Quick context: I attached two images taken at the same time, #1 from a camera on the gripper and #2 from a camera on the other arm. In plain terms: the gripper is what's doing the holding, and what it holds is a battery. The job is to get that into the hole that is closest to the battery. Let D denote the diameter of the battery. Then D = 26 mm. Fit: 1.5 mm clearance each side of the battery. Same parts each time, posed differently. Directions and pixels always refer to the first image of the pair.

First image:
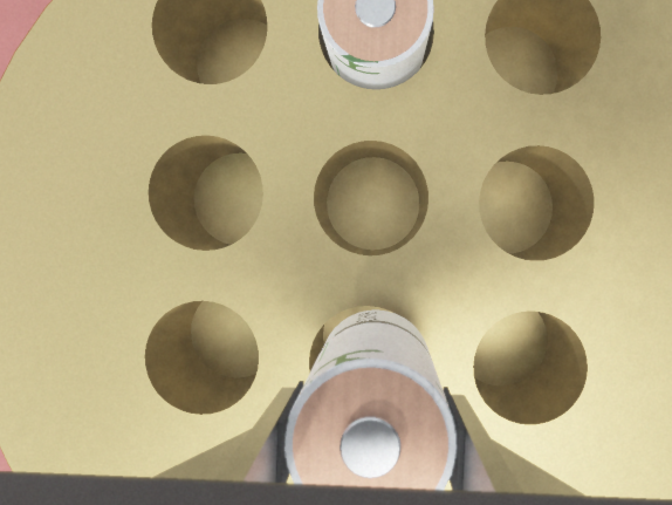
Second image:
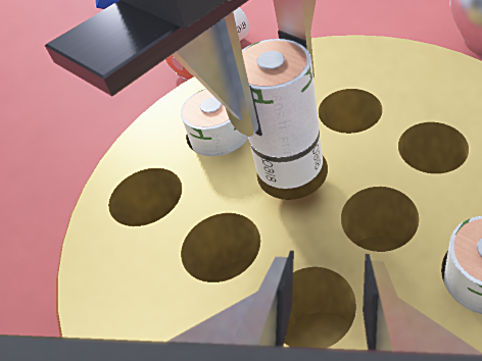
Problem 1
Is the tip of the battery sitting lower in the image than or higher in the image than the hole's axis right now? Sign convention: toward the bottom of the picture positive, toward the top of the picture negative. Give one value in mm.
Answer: -1.8

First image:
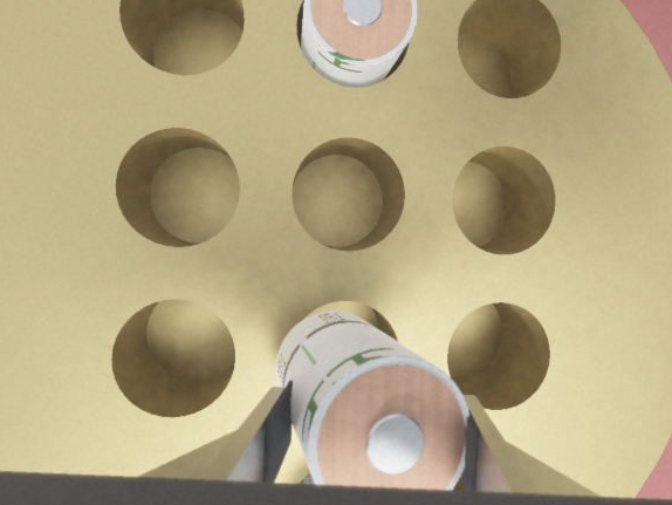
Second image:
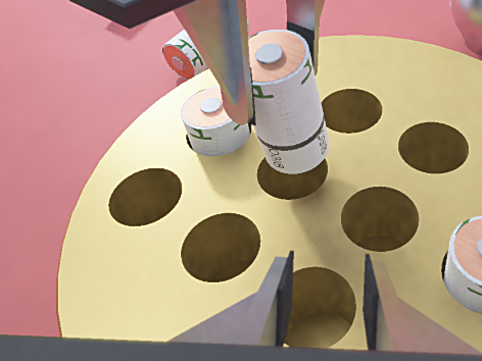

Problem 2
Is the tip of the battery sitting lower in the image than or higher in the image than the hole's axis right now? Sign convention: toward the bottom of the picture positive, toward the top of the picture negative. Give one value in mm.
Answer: -0.7
